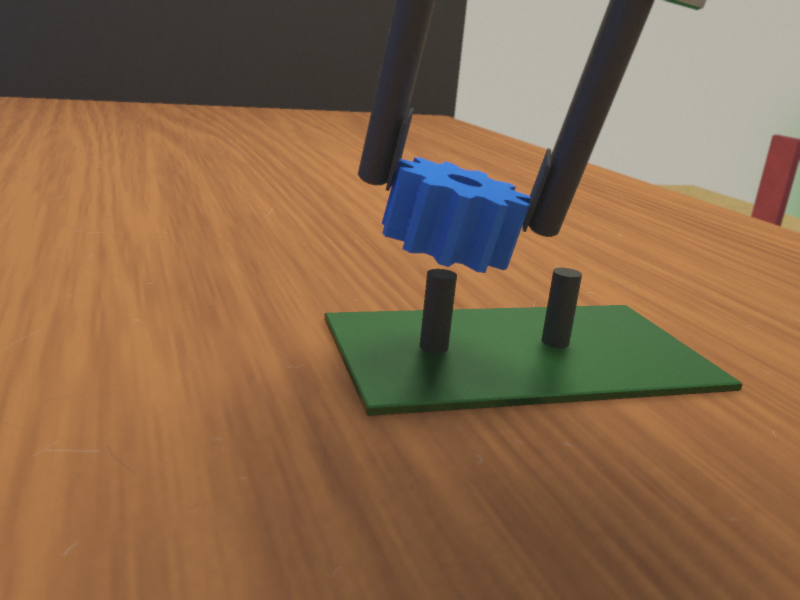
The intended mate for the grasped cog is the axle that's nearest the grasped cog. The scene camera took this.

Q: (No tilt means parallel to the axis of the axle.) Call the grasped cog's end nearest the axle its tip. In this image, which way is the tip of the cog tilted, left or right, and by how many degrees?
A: Left, 10 degrees
